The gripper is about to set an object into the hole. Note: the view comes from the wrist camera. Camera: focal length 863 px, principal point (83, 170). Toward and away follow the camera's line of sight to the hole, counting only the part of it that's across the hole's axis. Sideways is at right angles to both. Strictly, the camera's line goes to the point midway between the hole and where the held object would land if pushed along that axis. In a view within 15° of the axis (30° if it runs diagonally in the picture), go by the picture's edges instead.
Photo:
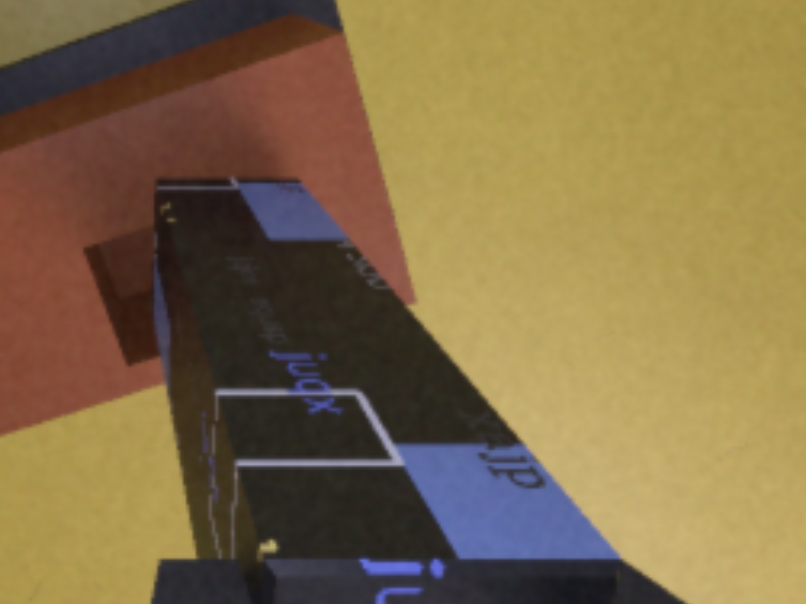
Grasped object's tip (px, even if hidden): (222, 244)
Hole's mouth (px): (170, 287)
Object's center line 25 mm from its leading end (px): (246, 298)
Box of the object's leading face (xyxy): [155, 181, 292, 304]
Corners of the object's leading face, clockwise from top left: (159, 181), (292, 181), (284, 304), (155, 304)
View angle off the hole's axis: 24°
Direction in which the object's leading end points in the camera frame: [0.00, -0.27, 0.96]
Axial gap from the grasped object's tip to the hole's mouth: 1.4 mm
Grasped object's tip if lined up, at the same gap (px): (171, 290)
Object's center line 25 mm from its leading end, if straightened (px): (248, 297)
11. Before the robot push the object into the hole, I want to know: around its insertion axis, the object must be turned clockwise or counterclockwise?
Counterclockwise
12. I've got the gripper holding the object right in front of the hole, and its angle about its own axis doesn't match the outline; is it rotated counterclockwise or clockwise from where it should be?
It's rotated 20° clockwise from where it should be.
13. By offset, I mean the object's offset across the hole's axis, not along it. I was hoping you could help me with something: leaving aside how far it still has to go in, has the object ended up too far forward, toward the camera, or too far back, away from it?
forward
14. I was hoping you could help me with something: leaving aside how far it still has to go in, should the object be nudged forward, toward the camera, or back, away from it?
back
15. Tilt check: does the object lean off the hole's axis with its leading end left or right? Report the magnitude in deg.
1° right
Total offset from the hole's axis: 13.5 mm
